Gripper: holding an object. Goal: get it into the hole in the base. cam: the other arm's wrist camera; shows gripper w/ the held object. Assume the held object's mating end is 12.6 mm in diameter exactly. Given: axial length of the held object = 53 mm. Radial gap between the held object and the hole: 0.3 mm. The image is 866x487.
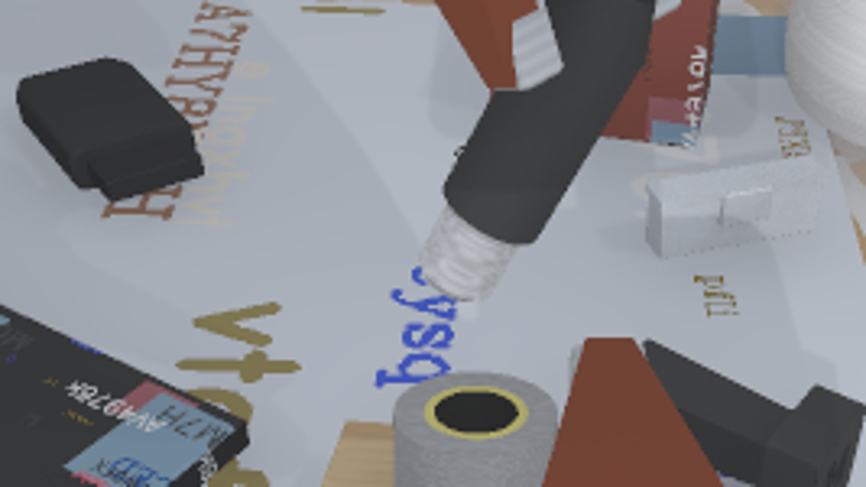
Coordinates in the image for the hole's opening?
(476, 411)
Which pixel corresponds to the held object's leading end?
(450, 282)
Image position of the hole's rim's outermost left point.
(433, 411)
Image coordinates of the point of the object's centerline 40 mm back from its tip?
(577, 61)
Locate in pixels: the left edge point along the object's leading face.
(424, 271)
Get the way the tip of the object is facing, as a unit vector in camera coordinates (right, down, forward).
[-0.48, 0.69, 0.53]
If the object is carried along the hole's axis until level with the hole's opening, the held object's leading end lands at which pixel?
(450, 389)
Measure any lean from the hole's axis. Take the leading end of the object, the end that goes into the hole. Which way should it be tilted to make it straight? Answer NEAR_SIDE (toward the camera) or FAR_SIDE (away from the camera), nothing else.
NEAR_SIDE
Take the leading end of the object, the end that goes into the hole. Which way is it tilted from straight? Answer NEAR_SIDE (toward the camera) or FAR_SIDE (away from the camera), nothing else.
FAR_SIDE
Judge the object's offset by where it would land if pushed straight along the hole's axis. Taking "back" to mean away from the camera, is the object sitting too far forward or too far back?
too far back
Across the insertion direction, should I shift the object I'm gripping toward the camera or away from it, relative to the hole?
I should shift it toward the camera.
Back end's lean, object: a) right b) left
a
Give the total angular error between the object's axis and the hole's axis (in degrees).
27 degrees
